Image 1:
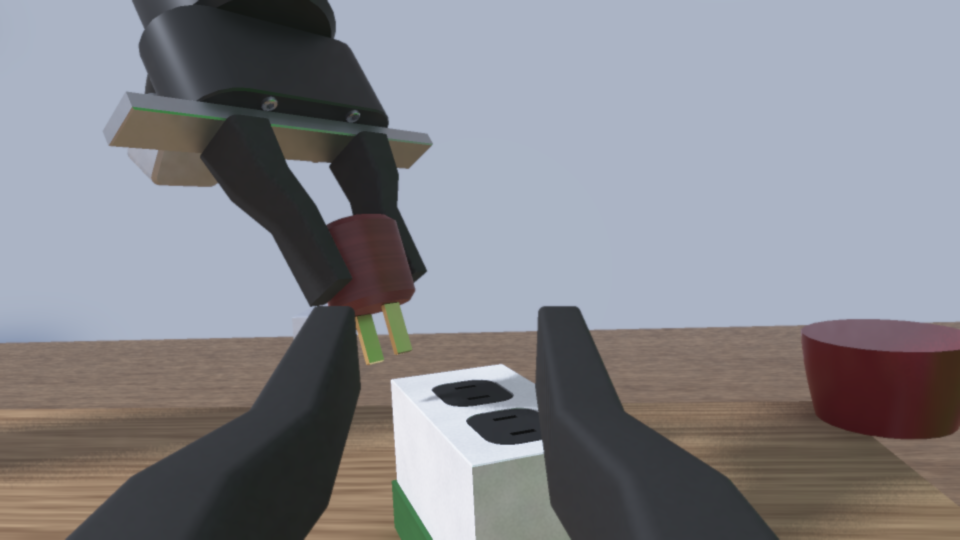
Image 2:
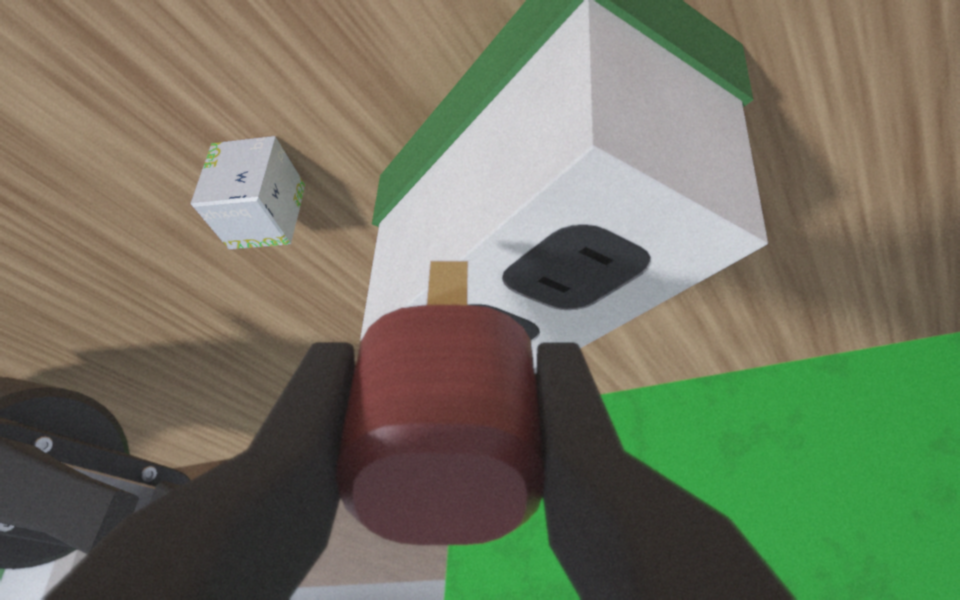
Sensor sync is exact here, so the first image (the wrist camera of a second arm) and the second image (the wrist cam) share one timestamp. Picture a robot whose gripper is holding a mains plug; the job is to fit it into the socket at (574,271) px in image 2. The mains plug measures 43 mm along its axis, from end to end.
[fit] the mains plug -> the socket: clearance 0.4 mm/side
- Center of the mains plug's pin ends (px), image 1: (389, 358)
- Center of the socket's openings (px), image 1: (471, 392)
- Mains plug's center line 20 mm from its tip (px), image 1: (371, 295)
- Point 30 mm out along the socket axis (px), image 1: (467, 299)
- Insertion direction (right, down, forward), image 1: [0.05, 0.99, 0.12]
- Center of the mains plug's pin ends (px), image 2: (450, 293)
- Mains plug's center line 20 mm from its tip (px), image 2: (446, 374)
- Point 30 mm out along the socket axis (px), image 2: (576, 413)
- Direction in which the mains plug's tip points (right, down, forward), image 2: [0.00, -0.62, 0.79]
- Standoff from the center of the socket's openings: 14.8 mm
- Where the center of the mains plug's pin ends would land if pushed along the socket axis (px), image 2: (456, 224)
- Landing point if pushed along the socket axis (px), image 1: (392, 405)
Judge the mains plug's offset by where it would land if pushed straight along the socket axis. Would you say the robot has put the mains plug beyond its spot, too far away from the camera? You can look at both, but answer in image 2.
No
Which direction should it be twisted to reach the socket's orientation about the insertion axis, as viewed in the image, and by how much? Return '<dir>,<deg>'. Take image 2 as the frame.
clockwise,34
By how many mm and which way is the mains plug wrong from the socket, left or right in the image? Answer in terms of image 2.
22.5 mm left
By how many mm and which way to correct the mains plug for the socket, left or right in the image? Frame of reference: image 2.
22.5 mm right
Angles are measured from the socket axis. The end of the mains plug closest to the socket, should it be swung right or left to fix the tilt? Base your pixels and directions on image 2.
It should be swung right.
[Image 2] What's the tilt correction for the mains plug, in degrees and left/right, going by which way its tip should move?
4° right
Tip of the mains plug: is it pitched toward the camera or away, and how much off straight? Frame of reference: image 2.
Away, 20°
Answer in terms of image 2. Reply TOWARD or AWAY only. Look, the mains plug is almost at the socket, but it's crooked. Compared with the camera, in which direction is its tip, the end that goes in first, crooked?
AWAY
